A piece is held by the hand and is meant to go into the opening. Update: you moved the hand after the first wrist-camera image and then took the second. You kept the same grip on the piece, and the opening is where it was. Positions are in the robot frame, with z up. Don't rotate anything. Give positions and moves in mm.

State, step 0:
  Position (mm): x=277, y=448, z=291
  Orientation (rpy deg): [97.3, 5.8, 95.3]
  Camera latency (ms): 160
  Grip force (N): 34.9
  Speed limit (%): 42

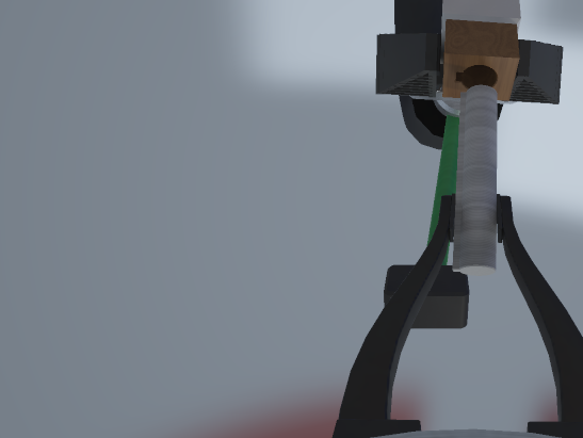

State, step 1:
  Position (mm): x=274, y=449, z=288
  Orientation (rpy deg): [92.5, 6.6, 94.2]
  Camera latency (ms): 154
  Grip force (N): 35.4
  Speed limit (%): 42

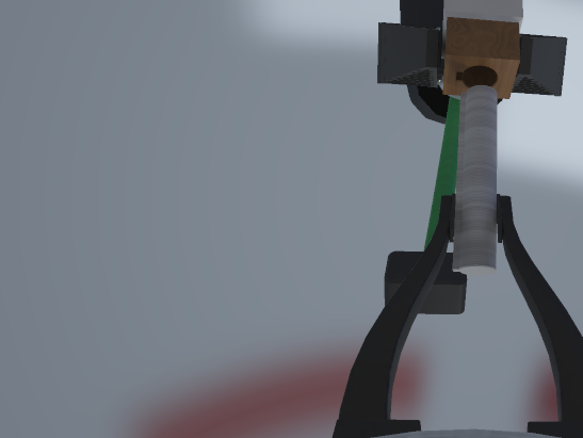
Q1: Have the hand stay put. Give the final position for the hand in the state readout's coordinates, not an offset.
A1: x=274, y=449, z=288

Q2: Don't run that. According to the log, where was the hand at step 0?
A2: x=277, y=448, z=291

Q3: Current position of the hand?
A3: x=274, y=449, z=288
